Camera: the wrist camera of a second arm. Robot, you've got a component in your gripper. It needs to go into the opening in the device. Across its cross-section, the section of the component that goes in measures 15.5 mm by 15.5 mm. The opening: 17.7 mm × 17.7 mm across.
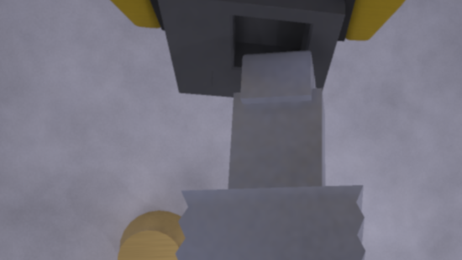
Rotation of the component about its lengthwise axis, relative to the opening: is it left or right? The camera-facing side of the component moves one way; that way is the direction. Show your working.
Across its tip, its midline runs from (252, 74) to (312, 70)
Matched to the opening, that would run from (251, 69) to (312, 75)
So it's rolled about 14° left
=> Left
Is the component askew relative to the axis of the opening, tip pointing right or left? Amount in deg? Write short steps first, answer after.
Tip at (282, 72)
30 mm back along its center line: (279, 189)
If it were straight, that would be at (279, 187)
The difference has a component of 0.5 px left
At about 4.52 px/mm, that's 0.5 / 4.52 = 0.1 mm
Its rear end leans asin(0.1 / 30) = 0° that way
=> 0 deg
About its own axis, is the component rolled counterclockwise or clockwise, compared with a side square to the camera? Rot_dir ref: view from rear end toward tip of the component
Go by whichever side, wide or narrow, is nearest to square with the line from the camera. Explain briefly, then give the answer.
Across its tip, its midline runs from (252, 74) to (312, 70)
Square to the camera, that would run from (251, 71) to (312, 73)
So it's rolled about 10° counterclockwise
=> Counterclockwise
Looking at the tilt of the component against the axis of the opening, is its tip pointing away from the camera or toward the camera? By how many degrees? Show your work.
If it were straight, the component would be seen about 52° from end-on
It's seen about 55° from end-on
Its rear end leans 55 - 52 = 3° away from the camera, so its tip points toward the camera
=> Toward, 3 deg
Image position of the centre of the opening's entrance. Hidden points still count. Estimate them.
(269, 48)
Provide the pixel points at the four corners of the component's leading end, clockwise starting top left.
(244, 54), (309, 50), (315, 88), (258, 91)
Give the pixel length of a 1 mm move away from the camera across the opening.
2.8
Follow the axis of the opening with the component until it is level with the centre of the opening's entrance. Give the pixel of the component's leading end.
(282, 51)
